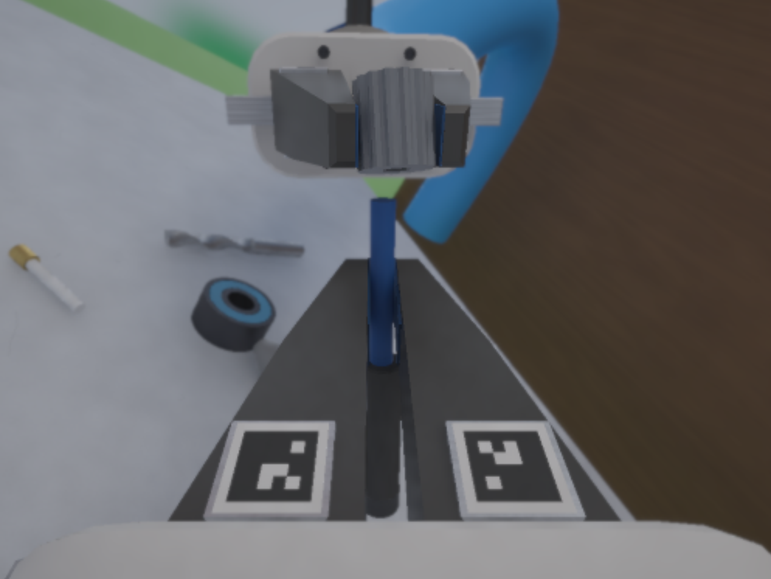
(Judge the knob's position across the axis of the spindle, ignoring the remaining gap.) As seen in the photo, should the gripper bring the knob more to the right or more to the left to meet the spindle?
It should bring it more to the left.

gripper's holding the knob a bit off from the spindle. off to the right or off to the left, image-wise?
to the right

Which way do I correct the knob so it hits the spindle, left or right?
left

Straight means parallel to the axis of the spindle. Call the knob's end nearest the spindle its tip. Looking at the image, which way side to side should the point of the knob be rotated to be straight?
Left

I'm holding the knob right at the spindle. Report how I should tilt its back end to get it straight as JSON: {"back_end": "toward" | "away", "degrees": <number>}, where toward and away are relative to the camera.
{"back_end": "toward", "degrees": 14}

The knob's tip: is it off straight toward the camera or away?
Toward, by 14°.

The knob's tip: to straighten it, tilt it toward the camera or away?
Away, by 14°.
